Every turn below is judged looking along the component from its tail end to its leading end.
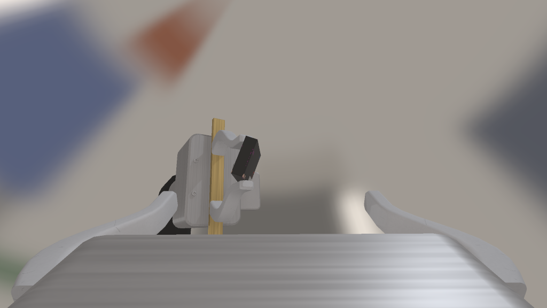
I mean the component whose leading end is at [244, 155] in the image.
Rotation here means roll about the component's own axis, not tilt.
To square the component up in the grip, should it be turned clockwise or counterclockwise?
Clockwise
